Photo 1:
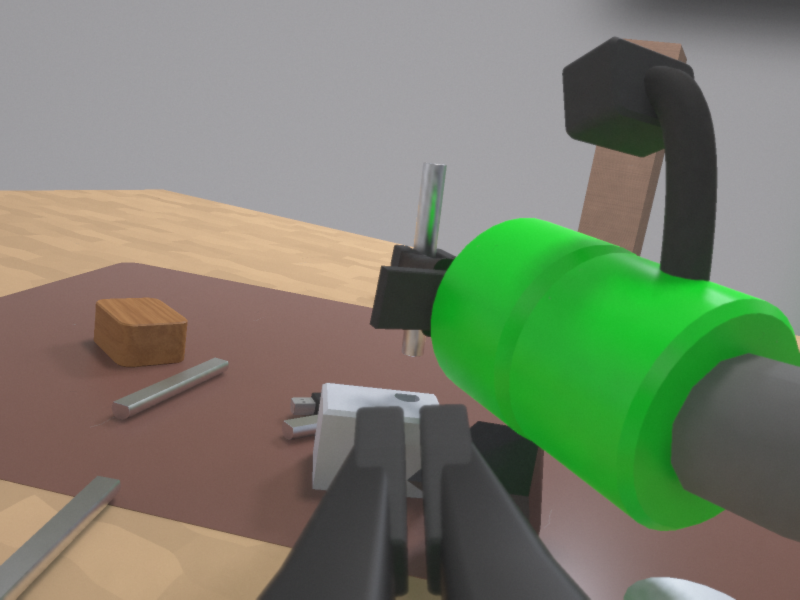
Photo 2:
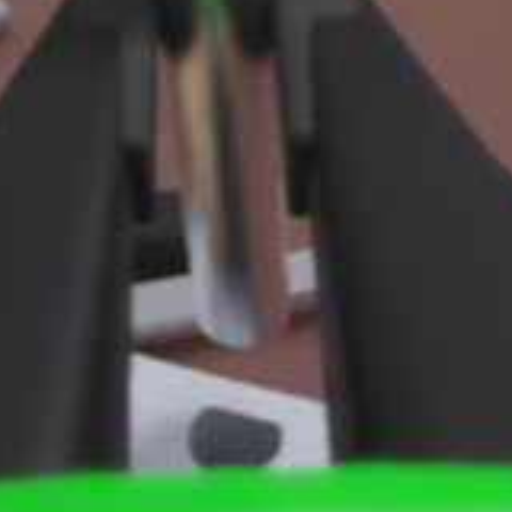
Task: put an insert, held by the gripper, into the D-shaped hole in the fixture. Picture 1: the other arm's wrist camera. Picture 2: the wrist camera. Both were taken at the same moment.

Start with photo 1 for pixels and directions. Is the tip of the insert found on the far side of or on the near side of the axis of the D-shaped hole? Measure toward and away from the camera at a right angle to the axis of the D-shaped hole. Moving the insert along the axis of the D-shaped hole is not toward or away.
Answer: Far side
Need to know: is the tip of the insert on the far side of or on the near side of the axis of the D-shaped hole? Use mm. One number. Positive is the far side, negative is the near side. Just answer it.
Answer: 5.3
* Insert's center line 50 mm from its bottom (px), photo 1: [424, 250]
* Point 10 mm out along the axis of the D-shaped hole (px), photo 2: [231, 395]
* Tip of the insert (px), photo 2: [243, 312]
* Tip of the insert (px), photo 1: [412, 353]
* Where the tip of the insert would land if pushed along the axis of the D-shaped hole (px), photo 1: [405, 392]
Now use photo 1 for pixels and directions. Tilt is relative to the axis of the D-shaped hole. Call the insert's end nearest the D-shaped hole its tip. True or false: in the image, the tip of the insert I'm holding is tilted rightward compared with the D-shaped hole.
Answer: True
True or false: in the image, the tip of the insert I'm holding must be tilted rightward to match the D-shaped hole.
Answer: False
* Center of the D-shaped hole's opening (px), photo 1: [407, 397]
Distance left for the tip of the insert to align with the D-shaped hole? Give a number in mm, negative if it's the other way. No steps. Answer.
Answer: -1.0
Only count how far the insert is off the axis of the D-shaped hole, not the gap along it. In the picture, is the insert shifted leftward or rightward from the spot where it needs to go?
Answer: It's shifted leftward.
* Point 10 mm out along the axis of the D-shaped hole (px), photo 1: [410, 377]
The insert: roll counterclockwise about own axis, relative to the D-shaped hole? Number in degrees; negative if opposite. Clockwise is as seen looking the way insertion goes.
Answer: 21.8
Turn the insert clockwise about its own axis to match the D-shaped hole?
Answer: Yes
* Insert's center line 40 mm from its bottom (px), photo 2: [218, 50]
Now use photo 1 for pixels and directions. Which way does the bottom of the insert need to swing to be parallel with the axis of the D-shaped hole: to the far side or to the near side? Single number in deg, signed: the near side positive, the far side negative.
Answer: -1.4
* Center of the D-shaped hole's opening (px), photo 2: [234, 437]
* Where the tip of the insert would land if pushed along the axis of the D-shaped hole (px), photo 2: [249, 404]
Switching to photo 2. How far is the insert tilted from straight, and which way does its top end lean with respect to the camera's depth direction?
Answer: 2.6 degrees, top end away from the camera
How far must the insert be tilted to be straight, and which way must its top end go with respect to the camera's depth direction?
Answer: 2.6 degrees, top end toward the camera
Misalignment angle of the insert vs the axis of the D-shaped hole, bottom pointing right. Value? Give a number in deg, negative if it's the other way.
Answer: 1.5
